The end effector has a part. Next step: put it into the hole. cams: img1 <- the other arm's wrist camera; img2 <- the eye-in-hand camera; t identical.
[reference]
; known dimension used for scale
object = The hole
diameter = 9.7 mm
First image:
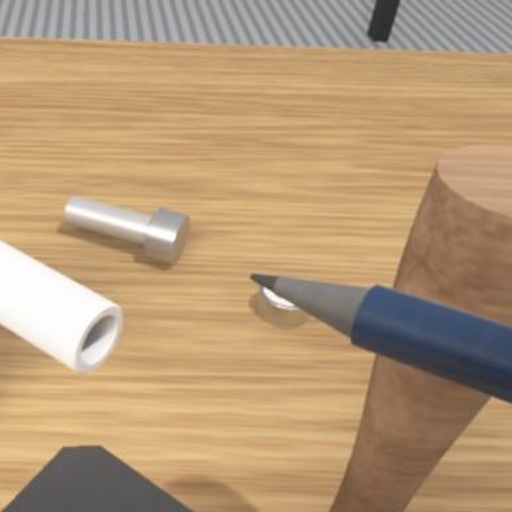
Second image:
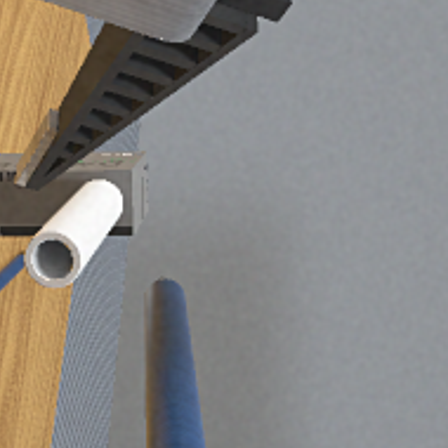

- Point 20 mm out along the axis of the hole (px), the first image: [191, 393]
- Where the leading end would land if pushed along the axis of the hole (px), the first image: [98, 204]
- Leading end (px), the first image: [251, 276]

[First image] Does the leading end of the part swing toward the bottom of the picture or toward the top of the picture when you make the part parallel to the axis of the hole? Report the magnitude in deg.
Up, 5°

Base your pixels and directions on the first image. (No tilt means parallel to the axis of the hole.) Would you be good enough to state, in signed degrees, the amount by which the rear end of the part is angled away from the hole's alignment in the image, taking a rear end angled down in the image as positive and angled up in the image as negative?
-5°
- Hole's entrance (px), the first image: [99, 339]
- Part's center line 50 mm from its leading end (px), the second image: [168, 355]
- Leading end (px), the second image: [163, 277]
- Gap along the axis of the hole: 26.9 mm

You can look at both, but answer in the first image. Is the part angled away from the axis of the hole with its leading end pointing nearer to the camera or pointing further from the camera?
Further

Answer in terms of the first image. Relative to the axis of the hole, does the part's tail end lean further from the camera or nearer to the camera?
Nearer
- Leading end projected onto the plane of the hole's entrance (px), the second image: [175, 247]
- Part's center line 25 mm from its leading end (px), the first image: [445, 342]

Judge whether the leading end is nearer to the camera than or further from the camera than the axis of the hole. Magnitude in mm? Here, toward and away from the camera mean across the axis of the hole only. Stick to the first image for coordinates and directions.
Nearer, 21.9 mm

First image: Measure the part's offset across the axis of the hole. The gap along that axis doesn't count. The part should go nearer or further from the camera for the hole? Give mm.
Further, 21.9 mm.
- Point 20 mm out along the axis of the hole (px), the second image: [34, 281]
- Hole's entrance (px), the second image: [52, 259]
